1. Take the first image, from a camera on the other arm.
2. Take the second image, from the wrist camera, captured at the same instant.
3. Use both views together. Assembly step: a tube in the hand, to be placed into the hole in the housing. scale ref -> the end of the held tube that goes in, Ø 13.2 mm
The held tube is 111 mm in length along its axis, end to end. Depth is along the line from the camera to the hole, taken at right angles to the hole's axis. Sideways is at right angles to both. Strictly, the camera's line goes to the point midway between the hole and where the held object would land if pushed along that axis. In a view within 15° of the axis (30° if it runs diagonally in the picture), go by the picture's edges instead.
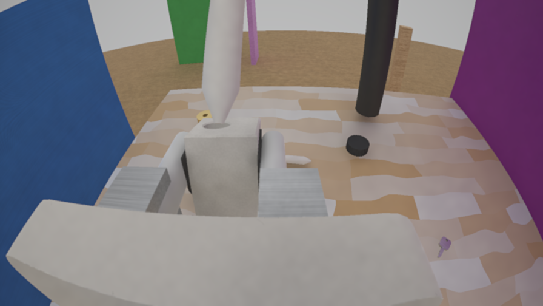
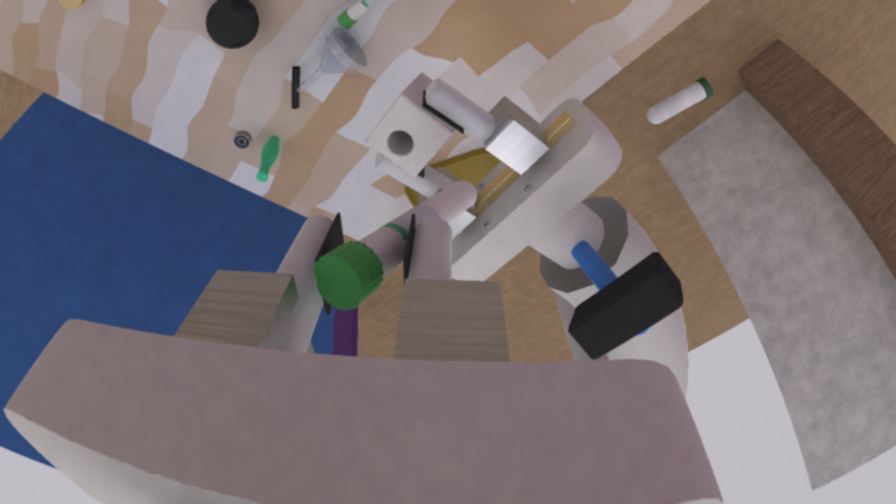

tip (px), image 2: (471, 188)
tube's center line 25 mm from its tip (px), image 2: (453, 201)
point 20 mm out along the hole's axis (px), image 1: (214, 86)
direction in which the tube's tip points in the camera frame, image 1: [-0.03, 1.00, 0.05]

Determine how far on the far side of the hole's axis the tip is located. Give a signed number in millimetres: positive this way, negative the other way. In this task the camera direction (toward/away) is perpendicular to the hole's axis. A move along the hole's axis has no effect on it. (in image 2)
2
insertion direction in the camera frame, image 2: [0.15, -0.60, 0.79]
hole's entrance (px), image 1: (216, 124)

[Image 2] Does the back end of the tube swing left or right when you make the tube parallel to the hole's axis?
right

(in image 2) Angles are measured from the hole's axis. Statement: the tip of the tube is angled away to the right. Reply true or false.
true

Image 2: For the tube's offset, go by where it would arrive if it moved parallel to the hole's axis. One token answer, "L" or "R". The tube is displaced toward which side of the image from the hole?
R

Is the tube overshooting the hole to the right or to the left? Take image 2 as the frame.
right
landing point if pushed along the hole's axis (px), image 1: (221, 155)
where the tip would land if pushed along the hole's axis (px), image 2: (474, 178)
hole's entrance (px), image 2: (400, 143)

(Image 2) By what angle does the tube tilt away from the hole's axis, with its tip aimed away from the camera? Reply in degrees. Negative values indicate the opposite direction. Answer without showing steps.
7

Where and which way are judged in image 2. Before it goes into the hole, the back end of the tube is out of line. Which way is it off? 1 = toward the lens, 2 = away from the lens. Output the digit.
1
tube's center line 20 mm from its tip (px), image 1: (222, 67)
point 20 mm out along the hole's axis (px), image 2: (389, 159)
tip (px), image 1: (219, 123)
